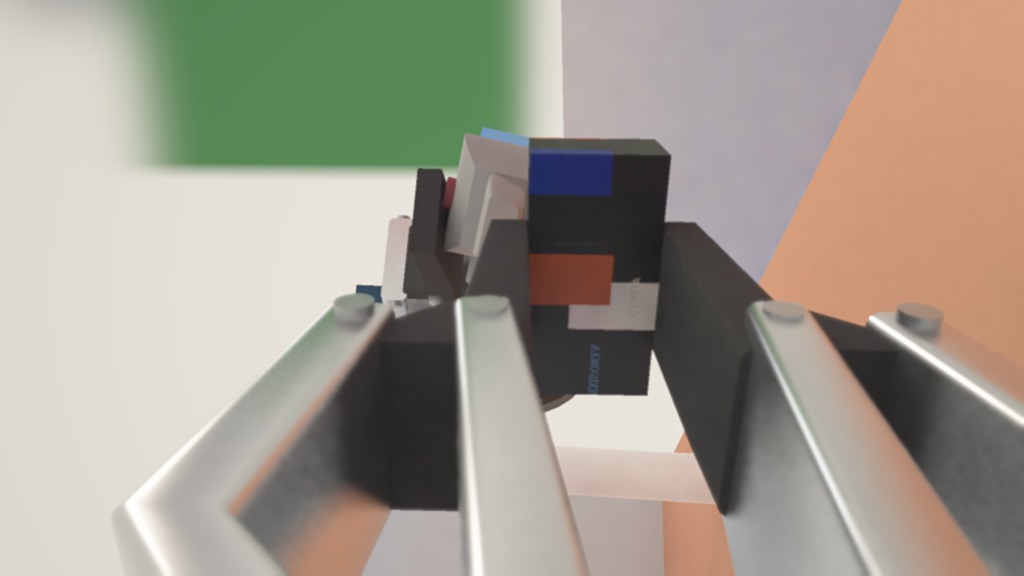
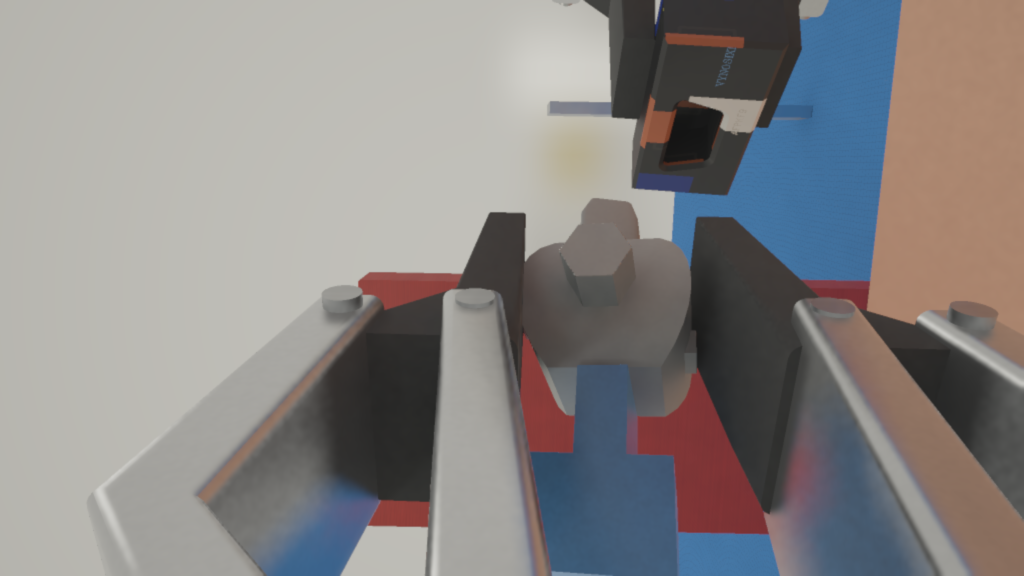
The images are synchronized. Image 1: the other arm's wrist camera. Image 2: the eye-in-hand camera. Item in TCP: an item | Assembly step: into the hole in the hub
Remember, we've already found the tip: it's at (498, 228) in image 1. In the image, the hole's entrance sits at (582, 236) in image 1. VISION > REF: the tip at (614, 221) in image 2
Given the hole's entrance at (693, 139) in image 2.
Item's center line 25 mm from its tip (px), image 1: (502, 200)
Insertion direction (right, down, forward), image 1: [-0.02, 0.37, -0.93]
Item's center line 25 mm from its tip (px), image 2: (610, 341)
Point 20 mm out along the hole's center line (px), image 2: (695, 213)
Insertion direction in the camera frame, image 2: [0.11, -0.86, 0.50]
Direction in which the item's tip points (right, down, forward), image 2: [0.10, -0.86, 0.50]
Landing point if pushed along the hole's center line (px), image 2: (618, 108)
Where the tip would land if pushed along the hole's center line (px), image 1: (494, 271)

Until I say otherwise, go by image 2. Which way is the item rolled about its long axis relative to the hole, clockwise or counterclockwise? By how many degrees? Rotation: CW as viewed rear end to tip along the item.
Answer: 12° counterclockwise

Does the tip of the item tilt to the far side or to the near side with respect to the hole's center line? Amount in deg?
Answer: 0°

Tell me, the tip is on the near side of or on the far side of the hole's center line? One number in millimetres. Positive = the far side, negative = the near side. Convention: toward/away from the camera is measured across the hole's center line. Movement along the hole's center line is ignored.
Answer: -10.0

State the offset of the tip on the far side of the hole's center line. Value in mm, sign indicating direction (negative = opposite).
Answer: -10.0

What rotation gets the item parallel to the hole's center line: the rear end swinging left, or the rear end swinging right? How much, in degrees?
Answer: 1° left

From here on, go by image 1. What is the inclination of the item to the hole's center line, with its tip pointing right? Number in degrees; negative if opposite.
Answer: -1
